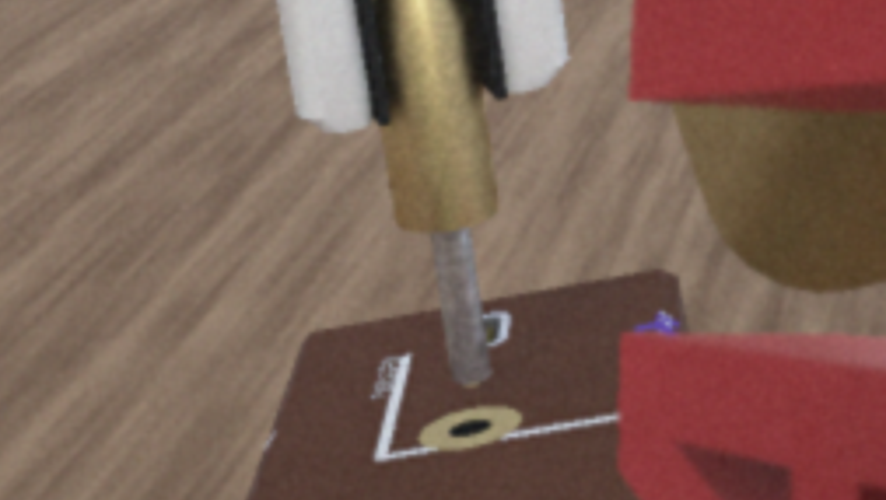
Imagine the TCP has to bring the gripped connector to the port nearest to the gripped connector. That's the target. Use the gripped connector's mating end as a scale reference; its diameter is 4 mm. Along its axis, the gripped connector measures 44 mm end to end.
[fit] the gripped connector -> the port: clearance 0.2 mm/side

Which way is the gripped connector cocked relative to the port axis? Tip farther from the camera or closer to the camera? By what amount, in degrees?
4° farther
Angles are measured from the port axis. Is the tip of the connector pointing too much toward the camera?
No
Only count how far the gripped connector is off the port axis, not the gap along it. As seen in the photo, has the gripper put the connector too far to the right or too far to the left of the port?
It has put it too far to the right.
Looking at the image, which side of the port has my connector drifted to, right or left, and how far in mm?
Right, 1.3 mm
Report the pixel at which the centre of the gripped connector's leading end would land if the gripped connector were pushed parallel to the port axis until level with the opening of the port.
[479, 413]
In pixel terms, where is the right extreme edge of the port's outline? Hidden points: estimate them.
[491, 423]
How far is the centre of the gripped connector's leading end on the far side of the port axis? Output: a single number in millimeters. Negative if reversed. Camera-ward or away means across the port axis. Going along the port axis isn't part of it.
3.6
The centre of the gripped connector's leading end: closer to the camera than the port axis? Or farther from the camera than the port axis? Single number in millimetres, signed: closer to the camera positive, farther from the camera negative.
-3.6
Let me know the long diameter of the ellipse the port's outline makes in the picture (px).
44
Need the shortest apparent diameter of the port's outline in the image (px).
16
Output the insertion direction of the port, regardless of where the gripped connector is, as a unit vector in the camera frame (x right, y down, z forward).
[0.22, 0.92, 0.32]
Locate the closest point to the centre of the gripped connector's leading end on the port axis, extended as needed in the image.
[462, 395]
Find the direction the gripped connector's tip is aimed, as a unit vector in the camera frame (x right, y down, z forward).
[0.15, 0.91, 0.39]
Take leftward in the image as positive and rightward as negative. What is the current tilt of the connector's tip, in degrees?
4°
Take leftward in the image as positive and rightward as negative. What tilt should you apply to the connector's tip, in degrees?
-4°
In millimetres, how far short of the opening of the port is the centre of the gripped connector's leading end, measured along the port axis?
3.5 mm
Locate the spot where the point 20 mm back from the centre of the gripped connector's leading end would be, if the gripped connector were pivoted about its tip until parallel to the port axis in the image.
[429, 191]
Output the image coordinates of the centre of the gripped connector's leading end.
[472, 380]
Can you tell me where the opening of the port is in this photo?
[470, 428]
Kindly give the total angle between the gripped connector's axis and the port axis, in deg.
6
